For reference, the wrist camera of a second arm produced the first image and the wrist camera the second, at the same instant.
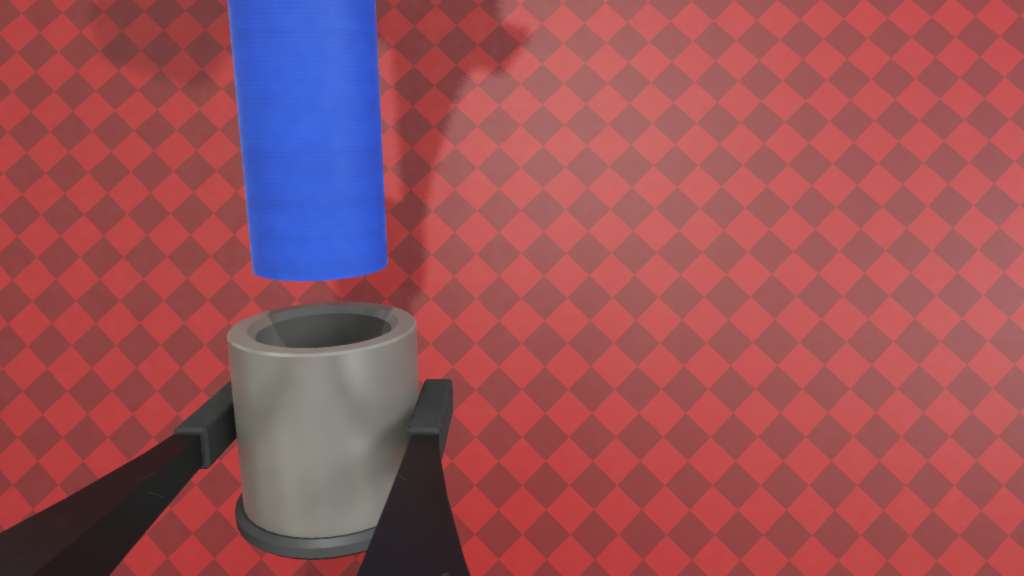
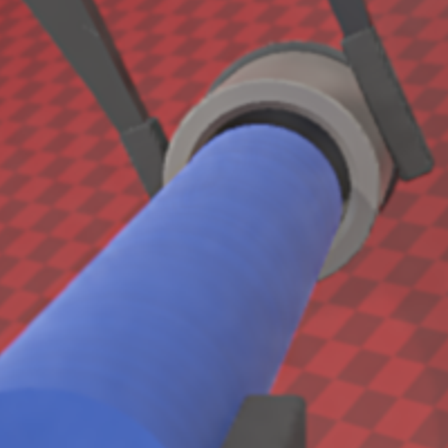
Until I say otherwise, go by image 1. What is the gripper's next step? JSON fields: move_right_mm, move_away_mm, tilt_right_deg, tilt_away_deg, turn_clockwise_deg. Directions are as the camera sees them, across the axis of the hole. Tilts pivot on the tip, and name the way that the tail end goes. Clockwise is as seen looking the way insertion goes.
{"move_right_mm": -0.2, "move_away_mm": -0.2, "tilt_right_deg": 0, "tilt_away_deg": 0, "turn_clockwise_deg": 0}
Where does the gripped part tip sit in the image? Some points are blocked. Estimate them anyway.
(321, 266)
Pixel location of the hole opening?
(324, 324)
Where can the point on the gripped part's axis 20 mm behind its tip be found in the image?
(313, 148)
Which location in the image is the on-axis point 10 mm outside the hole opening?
(320, 268)
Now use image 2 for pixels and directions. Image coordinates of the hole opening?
(271, 187)
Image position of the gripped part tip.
(261, 204)
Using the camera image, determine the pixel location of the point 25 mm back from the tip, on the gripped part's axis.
(233, 246)
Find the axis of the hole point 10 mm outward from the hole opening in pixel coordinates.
(262, 201)
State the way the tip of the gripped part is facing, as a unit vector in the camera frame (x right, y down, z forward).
[-0.01, -0.24, 0.97]
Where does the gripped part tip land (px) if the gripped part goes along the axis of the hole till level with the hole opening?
(271, 188)
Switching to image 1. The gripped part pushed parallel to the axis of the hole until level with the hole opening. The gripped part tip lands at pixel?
(325, 324)
